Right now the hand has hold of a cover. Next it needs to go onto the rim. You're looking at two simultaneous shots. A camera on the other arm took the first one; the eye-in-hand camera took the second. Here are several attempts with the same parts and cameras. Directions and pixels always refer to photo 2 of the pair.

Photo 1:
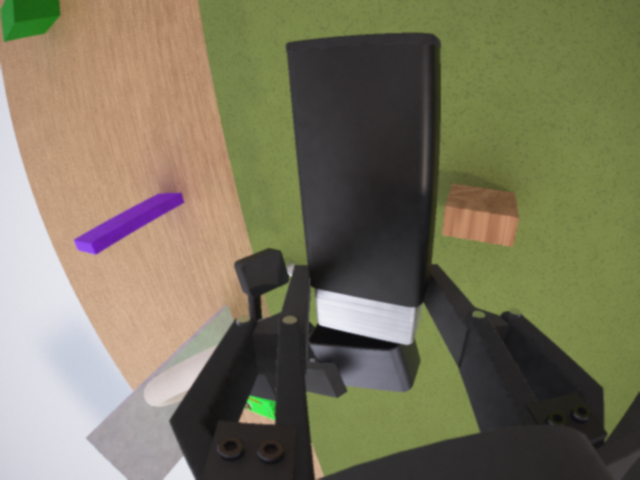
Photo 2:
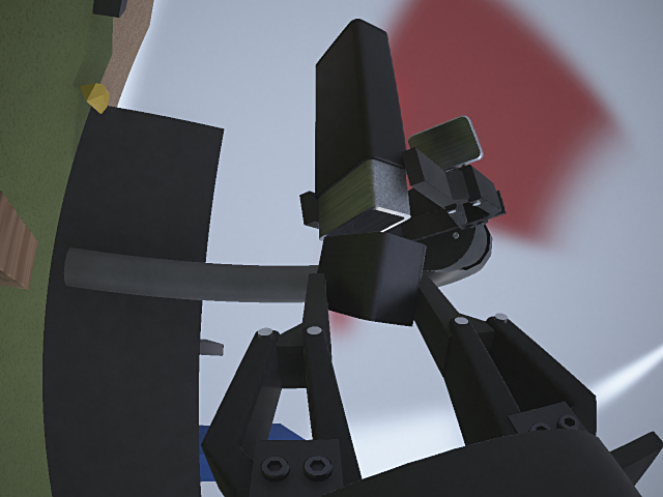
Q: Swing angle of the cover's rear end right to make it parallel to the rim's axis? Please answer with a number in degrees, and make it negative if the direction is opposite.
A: 13
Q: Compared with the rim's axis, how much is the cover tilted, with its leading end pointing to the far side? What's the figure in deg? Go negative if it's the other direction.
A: -9
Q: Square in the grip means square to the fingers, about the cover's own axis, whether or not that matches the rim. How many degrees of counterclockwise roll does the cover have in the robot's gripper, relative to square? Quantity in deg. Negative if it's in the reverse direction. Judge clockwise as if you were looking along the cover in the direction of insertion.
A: -26
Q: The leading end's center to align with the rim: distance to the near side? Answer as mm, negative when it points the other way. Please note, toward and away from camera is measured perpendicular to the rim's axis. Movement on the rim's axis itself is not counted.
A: -5.2
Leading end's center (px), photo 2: (371, 241)
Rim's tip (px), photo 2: (361, 228)
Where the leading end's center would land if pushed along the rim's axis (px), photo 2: (370, 224)

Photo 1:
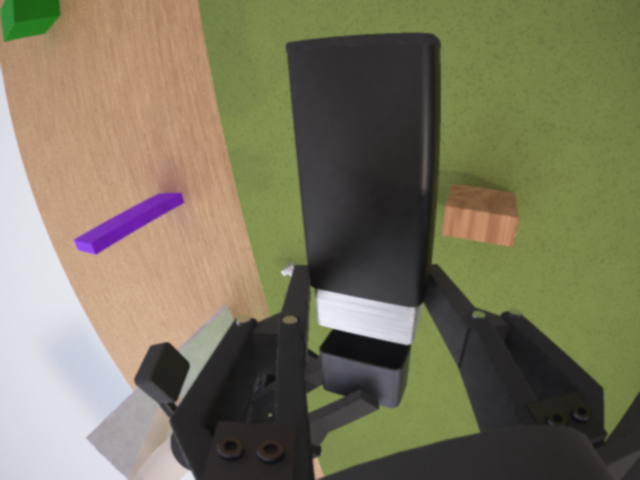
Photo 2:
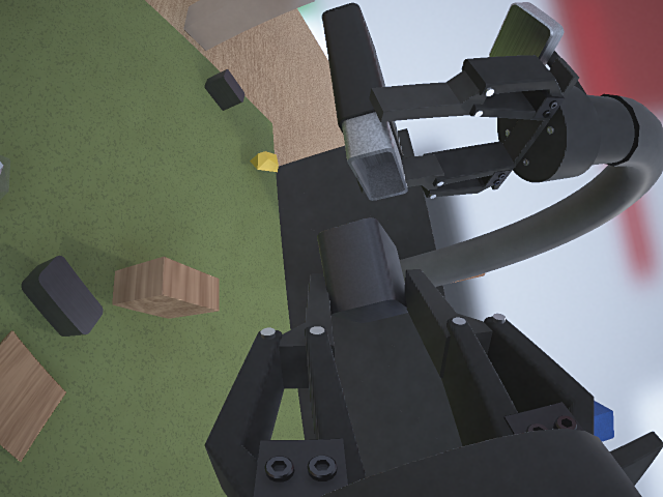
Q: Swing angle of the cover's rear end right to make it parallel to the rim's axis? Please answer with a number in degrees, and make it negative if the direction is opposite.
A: -4
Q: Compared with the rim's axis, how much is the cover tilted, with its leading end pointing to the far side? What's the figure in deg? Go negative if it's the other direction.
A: -1
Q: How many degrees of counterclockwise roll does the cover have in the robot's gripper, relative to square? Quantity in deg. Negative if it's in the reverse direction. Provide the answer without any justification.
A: 22
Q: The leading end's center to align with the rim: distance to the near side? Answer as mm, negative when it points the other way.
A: -4.1
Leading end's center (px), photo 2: (360, 242)
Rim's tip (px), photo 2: (380, 177)
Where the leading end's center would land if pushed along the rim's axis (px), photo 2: (351, 177)

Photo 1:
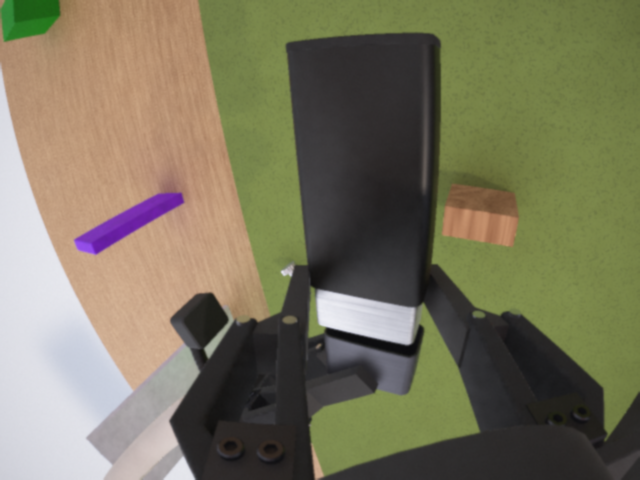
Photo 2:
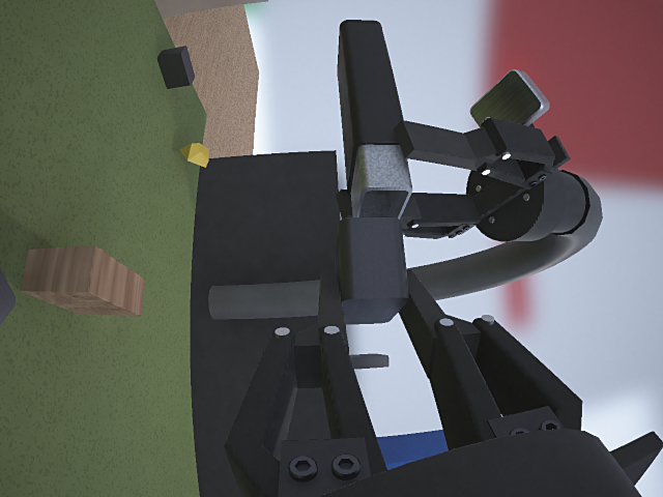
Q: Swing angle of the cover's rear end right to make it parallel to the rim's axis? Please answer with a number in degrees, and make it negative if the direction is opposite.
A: 1
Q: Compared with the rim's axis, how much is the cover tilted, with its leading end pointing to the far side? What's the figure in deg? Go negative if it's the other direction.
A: 2
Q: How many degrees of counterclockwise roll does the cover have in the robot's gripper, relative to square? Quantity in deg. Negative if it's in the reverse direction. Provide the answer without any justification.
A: 0
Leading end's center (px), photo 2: (364, 242)
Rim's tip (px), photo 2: (380, 212)
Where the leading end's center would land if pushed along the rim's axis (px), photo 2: (361, 212)

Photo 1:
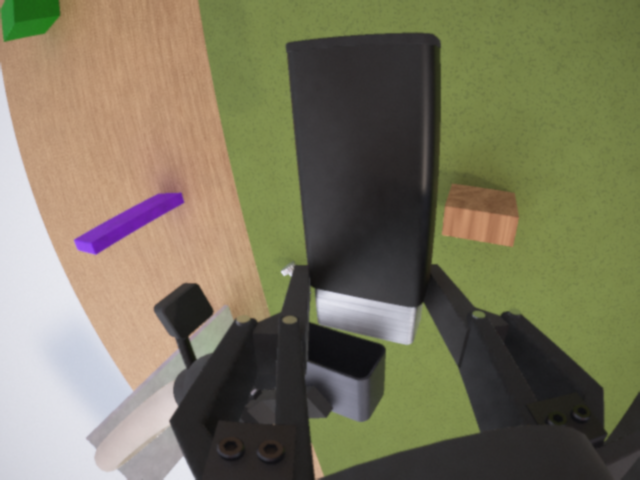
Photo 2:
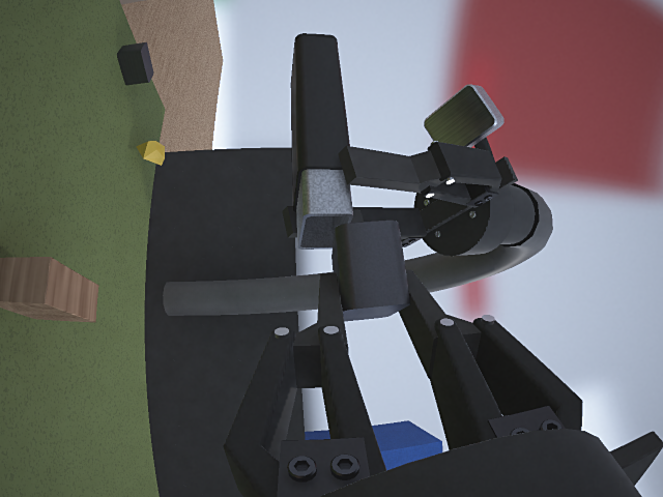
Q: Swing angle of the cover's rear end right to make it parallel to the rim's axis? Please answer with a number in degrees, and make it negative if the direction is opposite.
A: -1
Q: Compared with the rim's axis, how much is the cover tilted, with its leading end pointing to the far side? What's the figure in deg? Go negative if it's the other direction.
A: -2
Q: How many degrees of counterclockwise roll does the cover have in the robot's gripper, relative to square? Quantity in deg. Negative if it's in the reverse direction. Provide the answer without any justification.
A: 0
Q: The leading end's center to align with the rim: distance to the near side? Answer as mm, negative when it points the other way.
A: -11.7
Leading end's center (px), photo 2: (361, 241)
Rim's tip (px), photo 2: (322, 233)
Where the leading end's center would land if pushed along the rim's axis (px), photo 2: (359, 221)
